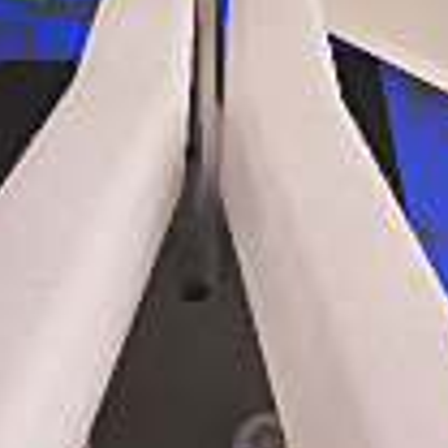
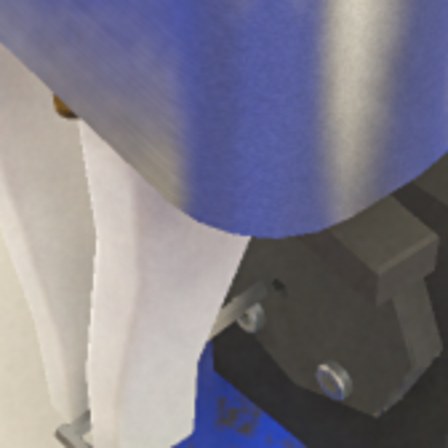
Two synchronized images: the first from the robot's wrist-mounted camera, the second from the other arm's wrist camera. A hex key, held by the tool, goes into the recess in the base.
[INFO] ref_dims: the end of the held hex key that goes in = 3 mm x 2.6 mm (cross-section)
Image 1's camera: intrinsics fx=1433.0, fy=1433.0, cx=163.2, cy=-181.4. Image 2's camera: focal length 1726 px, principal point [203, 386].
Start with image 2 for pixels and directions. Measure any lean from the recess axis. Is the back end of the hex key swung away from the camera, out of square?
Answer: Yes
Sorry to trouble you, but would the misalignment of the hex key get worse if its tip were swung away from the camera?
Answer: No
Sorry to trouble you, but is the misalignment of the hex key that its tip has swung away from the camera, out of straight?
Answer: No
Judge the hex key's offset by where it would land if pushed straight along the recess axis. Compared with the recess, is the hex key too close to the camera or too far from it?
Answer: Too far
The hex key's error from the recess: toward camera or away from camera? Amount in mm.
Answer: Away from camera, 1 mm.
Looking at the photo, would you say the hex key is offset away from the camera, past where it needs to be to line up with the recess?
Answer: Yes
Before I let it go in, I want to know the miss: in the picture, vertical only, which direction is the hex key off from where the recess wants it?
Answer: Up
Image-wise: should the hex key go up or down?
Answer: Down
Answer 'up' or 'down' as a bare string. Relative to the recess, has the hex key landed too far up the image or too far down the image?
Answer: up
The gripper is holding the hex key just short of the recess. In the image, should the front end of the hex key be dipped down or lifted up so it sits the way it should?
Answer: down
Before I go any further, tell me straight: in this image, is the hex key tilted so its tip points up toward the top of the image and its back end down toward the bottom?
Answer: Yes
